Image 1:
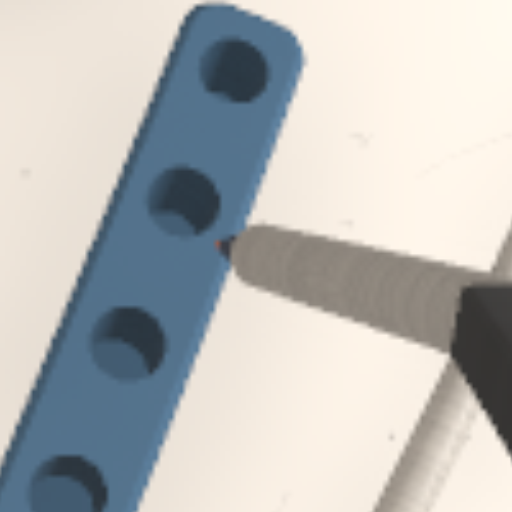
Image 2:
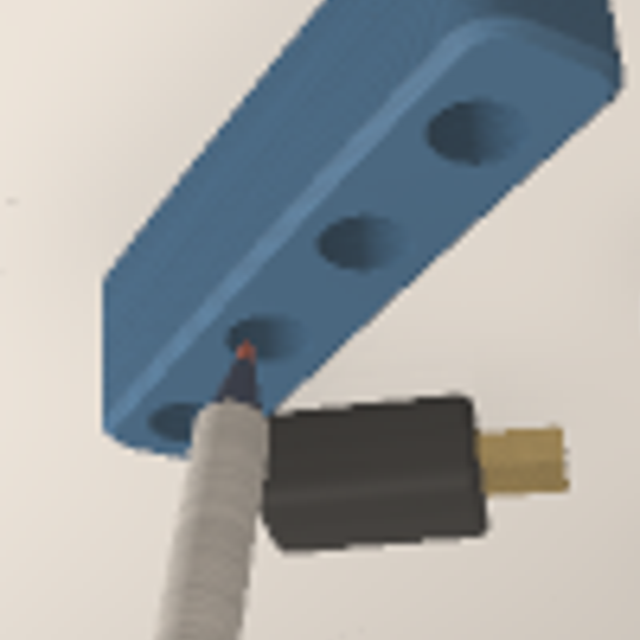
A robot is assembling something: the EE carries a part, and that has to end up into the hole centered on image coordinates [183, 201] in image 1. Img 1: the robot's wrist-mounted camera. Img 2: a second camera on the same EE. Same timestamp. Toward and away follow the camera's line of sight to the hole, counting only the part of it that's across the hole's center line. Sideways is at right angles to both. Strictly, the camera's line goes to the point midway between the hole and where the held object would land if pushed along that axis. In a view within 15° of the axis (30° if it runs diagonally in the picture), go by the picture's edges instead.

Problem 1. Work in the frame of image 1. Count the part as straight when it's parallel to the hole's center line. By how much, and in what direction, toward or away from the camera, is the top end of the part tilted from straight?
16° toward the camera
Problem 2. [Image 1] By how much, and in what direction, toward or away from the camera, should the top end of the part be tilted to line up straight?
16° away from the camera
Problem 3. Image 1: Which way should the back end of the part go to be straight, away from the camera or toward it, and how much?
Away from the camera, 16 degrees.
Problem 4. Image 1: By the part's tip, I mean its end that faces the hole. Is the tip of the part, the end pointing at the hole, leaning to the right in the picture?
No
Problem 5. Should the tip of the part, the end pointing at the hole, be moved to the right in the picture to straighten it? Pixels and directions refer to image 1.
Yes
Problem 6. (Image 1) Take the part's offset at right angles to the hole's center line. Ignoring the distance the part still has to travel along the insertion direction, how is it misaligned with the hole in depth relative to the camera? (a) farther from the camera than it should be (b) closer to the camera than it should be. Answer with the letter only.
b
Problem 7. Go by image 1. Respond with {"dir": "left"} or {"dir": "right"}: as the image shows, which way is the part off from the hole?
{"dir": "right"}
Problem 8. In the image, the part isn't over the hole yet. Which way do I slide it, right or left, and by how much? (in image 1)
Left, 8 mm
